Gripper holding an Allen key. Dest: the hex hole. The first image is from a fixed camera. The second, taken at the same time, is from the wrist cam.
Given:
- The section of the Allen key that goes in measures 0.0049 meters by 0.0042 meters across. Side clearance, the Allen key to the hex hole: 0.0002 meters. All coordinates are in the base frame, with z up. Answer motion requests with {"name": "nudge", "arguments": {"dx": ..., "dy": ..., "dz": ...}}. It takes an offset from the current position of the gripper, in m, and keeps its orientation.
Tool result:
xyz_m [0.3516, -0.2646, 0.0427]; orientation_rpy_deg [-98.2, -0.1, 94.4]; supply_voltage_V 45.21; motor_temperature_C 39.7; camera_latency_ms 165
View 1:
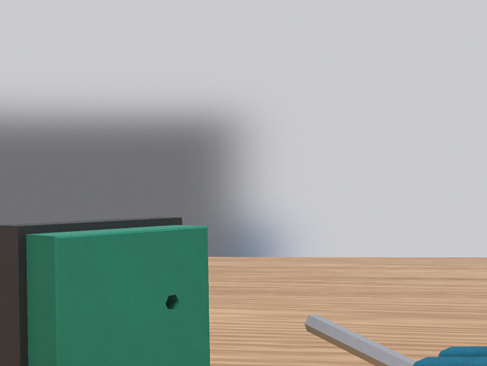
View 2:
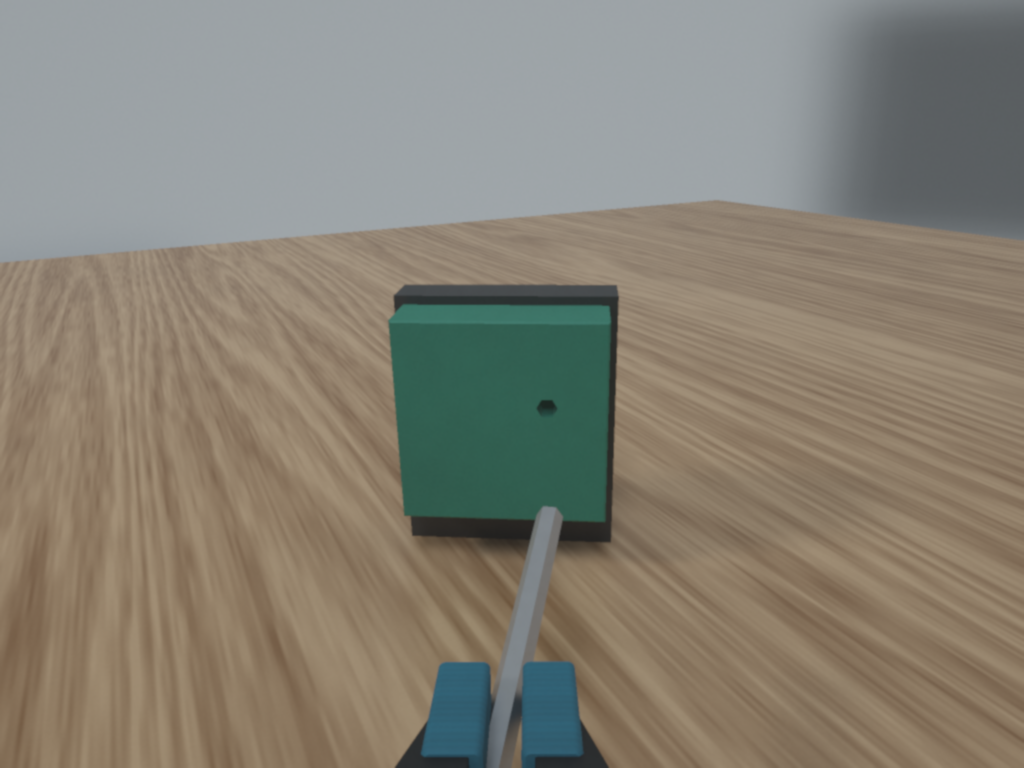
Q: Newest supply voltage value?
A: 45.21 V
